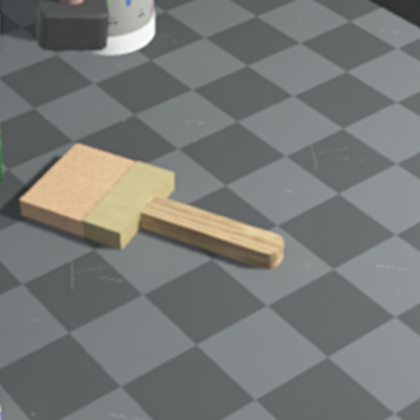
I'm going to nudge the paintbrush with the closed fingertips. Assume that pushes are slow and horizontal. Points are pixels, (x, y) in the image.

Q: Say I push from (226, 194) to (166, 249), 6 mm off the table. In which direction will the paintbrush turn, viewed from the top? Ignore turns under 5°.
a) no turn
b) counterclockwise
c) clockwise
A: c
